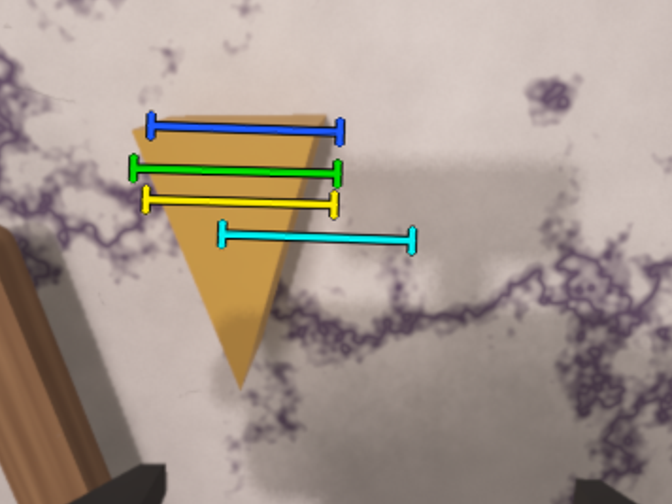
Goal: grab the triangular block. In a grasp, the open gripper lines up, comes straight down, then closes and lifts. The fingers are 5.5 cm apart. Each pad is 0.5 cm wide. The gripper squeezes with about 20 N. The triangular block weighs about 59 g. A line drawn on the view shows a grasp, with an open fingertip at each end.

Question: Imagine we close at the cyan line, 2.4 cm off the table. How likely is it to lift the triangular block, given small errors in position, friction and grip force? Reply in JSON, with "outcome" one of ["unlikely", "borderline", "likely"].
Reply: {"outcome": "unlikely"}
